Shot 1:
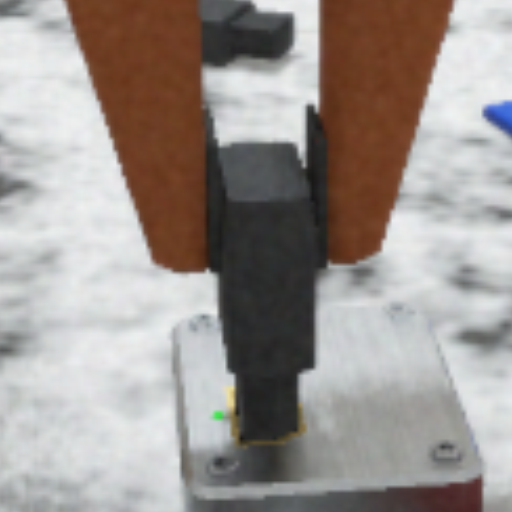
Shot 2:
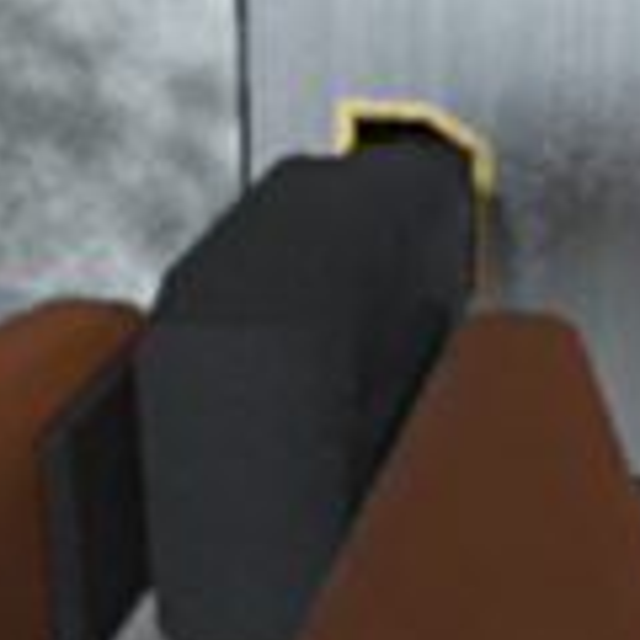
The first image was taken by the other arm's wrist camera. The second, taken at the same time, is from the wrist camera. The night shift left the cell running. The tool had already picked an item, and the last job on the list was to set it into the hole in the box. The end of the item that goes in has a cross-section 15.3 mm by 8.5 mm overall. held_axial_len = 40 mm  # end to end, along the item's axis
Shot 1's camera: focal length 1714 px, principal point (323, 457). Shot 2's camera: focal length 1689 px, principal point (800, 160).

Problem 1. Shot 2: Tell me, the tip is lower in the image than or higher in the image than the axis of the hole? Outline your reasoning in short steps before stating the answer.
Tip at (411, 245), hole at (413, 220)
Gap along the axis ≈ 1.2 mm
Pushed straight in, it lands at (414, 240)
Its miss has a component of 20.8 px down in the image
Scale that way ≈ 12.91 px/mm
Offset = 20.8 / 12.91 = 1.6 mm
Answer: lower

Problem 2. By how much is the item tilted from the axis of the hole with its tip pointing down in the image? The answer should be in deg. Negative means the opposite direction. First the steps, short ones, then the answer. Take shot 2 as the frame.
Tip at (411, 245)
30 mm back along its center line: (303, 417)
If it were straight, that would be at (300, 393)
The difference has a component of 23.7 px down in the image
At about 16.53 px/mm, that's 23.7 / 16.53 = 1.4 mm
Its rear end leans asin(1.4 / 30) = 3° that way, so its tip points up in the image
Answer: -3
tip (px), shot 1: (267, 412)
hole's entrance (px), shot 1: (265, 413)
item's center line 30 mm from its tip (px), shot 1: (264, 232)
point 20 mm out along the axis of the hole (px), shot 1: (262, 294)
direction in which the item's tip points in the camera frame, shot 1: [0.00, 0.83, 0.56]
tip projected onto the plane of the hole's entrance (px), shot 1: (267, 419)
